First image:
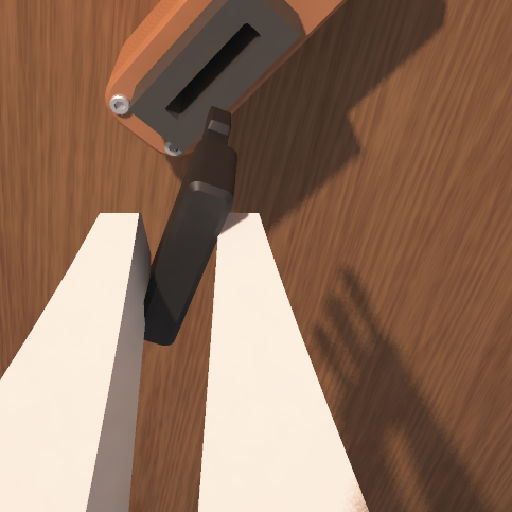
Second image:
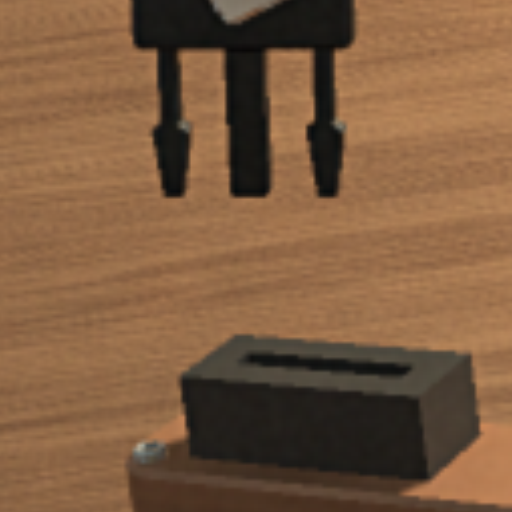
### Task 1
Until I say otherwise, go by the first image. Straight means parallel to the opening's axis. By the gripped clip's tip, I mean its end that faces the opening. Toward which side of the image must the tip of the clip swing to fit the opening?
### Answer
Left
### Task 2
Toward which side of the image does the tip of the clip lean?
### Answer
Right
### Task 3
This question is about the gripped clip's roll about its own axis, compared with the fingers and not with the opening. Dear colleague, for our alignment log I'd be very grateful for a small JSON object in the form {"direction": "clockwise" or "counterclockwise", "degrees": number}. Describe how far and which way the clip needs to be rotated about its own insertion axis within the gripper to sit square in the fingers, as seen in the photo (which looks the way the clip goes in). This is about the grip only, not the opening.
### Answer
{"direction": "counterclockwise", "degrees": 22}
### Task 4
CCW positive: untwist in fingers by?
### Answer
+22°
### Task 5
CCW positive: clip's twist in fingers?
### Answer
-22°
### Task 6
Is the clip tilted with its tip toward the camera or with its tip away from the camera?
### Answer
It's tilted 5° with its tip away from the camera.
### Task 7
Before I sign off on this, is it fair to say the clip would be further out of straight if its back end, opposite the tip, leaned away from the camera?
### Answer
No
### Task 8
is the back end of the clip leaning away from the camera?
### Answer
no
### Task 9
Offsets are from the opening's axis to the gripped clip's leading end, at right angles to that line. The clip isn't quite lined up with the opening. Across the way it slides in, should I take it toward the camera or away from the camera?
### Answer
toward
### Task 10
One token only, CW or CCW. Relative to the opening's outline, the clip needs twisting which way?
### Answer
CW
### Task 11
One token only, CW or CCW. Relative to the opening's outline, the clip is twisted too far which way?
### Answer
CCW
